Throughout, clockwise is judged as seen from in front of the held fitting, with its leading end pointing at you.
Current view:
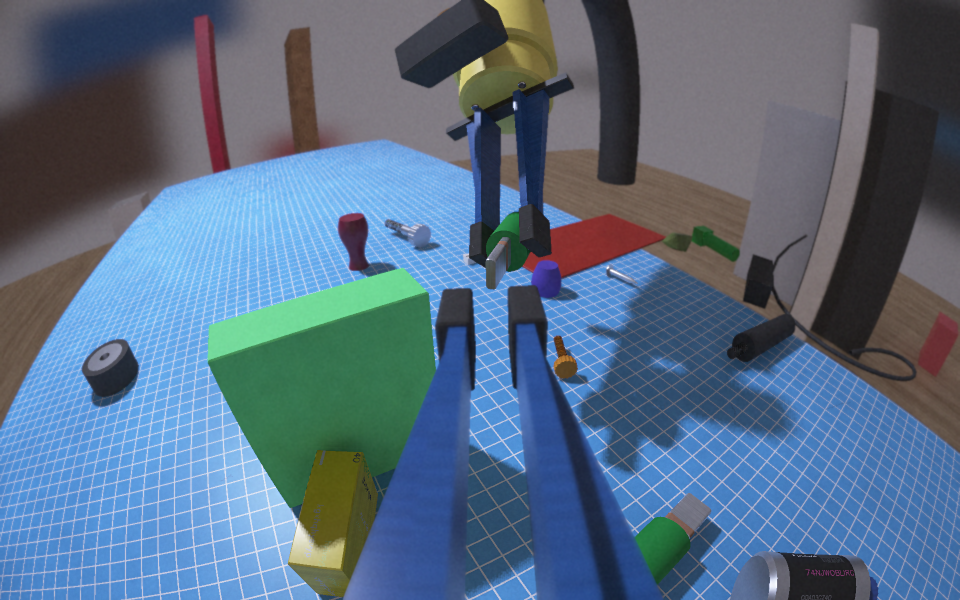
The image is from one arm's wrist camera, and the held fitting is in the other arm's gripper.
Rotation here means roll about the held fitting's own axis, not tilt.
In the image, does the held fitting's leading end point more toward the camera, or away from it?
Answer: Toward

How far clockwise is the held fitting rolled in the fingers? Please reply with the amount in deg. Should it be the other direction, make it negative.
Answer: +26.2

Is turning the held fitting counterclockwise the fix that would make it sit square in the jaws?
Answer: Yes
